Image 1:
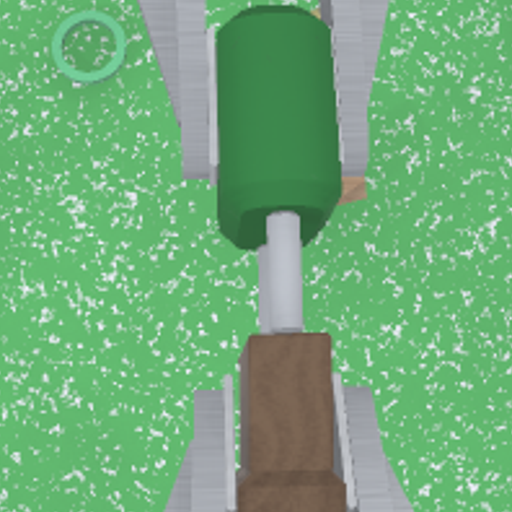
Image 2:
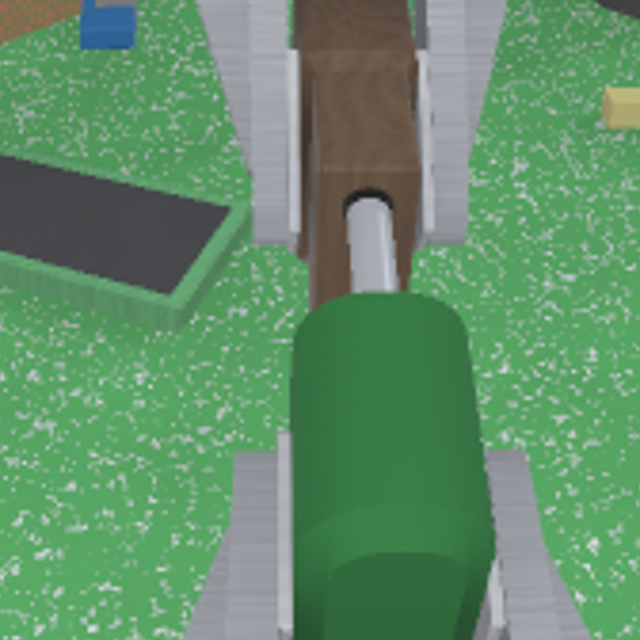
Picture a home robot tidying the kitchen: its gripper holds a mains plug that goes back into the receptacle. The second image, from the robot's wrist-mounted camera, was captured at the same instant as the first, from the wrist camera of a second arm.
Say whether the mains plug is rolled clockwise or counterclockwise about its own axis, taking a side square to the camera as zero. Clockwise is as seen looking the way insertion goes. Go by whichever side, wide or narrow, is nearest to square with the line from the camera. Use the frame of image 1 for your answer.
counterclockwise

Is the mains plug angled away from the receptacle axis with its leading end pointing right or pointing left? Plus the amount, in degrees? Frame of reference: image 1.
0 deg
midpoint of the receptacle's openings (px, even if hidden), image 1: [280, 345]
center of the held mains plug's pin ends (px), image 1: [280, 342]
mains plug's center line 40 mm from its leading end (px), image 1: [269, 71]
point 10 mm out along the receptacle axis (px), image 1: [278, 274]
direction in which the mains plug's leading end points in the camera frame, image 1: [-0.01, 0.96, -0.27]
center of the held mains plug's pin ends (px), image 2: [363, 277]
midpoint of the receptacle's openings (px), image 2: [363, 274]
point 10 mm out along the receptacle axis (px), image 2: [368, 343]
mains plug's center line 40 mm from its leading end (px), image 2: [385, 600]
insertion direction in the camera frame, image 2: [0.05, -0.63, 0.77]
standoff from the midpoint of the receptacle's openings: 0.5 mm
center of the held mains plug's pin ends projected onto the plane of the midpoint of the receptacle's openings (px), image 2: [363, 274]
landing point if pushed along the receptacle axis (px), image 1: [280, 345]
